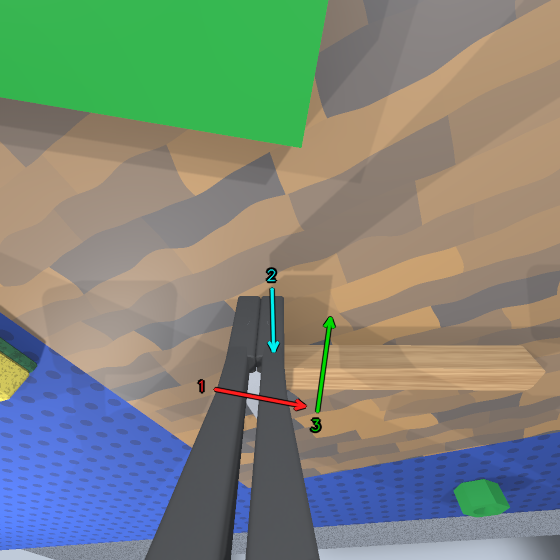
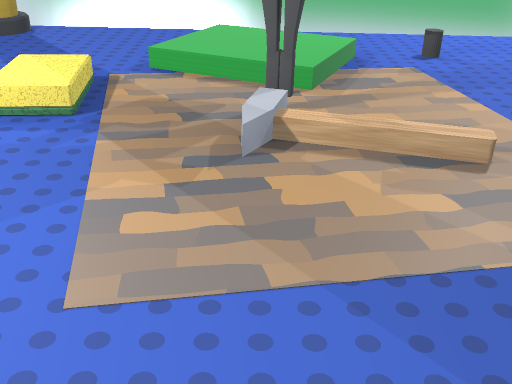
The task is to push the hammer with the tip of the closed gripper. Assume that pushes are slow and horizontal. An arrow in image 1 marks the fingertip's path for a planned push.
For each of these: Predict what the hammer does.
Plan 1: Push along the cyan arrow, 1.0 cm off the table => It slides along with almost no turn.
